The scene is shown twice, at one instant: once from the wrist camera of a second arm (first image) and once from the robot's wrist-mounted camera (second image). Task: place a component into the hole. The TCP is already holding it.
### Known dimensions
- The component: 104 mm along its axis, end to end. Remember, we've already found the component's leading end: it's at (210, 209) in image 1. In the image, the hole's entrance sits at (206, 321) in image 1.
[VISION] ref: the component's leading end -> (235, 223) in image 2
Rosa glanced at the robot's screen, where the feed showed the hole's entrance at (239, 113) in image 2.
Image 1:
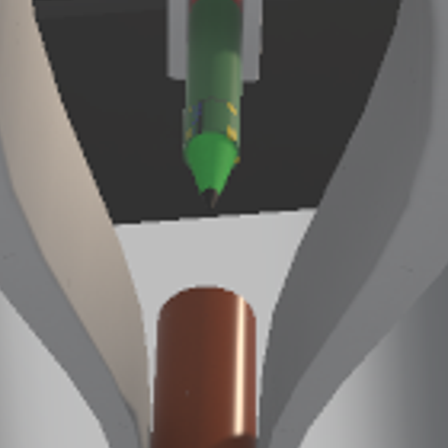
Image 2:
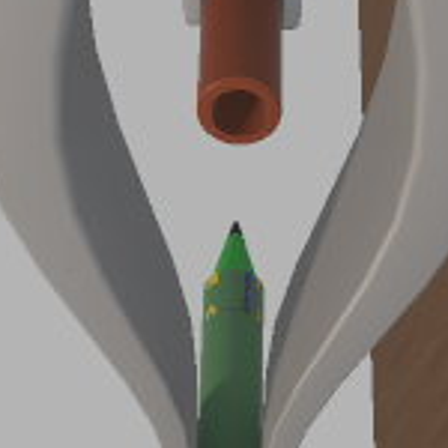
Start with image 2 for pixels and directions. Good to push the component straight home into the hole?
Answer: Yes. It's lined up and straight, so guide it straight in.
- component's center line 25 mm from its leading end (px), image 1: (212, 106)
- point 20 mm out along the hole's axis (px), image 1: (209, 226)
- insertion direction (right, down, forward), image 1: [-0.01, 0.80, -0.61]
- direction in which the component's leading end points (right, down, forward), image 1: [-0.01, 0.80, -0.61]
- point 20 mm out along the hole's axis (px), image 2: (236, 204)
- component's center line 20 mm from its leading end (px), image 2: (232, 325)
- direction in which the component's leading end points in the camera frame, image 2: [0.01, -0.86, 0.51]
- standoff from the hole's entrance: 24.0 mm
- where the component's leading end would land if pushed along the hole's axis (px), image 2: (239, 113)
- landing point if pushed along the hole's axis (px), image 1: (206, 321)
